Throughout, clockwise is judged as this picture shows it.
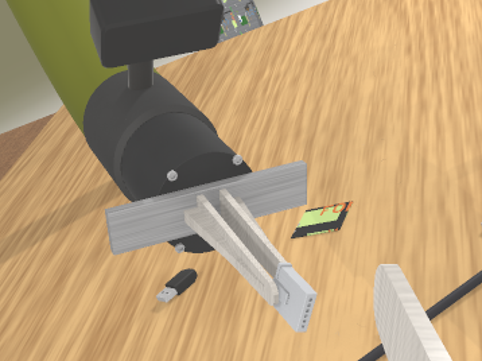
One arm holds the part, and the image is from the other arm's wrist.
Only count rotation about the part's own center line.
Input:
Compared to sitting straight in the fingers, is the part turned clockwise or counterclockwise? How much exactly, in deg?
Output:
clockwise, 17°
